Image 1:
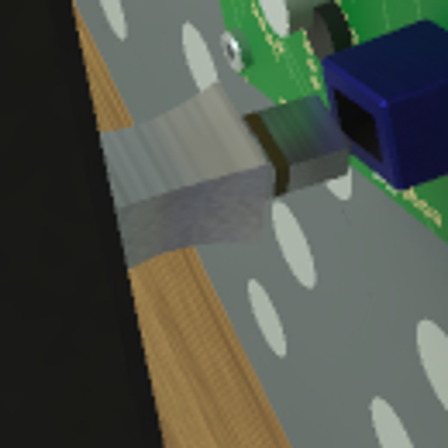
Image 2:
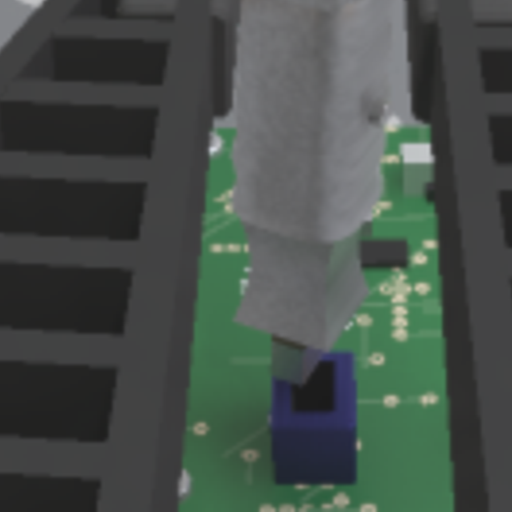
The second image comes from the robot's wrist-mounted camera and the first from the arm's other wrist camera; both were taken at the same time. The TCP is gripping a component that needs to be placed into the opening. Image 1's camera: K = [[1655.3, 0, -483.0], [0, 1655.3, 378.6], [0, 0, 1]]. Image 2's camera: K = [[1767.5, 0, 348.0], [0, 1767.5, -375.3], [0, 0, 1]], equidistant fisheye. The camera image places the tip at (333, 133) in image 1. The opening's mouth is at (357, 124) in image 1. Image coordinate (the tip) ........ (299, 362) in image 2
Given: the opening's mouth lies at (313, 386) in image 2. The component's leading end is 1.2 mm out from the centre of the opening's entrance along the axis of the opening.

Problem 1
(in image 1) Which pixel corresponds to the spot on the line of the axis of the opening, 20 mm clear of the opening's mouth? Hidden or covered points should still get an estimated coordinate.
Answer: (125, 210)
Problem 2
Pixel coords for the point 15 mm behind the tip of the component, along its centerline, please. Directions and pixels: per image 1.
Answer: (159, 186)
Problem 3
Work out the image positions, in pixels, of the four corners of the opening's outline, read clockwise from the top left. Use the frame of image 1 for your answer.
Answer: (332, 85), (374, 116), (383, 164), (341, 131)
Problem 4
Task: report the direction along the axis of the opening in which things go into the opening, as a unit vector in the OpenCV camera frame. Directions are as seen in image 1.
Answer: [0.92, -0.35, -0.18]
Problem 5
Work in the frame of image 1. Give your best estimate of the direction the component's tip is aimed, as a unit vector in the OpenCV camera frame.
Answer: [0.95, -0.29, -0.15]
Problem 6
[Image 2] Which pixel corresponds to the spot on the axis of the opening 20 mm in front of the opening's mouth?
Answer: (306, 242)
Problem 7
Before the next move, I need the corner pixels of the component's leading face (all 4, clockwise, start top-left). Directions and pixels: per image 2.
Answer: (297, 338), (328, 348), (302, 387), (270, 376)
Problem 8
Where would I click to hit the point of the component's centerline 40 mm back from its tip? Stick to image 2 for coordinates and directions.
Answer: (314, 50)
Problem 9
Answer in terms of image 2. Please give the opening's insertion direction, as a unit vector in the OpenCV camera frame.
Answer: [0.02, 0.94, 0.33]
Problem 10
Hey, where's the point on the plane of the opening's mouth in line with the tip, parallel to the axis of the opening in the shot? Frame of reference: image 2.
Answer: (300, 370)
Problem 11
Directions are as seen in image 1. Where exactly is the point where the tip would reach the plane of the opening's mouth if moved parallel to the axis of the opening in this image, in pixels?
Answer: (346, 128)
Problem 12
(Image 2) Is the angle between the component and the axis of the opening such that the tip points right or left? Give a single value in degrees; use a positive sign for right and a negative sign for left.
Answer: -4
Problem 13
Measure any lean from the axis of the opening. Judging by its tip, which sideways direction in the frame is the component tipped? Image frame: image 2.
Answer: Left
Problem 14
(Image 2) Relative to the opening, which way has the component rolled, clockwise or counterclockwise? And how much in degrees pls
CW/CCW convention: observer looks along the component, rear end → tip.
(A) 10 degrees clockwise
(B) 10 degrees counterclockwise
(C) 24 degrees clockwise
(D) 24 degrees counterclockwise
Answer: C
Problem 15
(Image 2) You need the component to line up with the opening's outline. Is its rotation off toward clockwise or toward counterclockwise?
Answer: It's off toward clockwise.
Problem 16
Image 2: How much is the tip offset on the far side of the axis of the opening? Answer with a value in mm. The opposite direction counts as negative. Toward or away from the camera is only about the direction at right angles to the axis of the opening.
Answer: 2.6
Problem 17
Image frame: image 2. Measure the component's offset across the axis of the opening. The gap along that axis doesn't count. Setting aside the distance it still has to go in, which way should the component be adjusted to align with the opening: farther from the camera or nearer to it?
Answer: Nearer
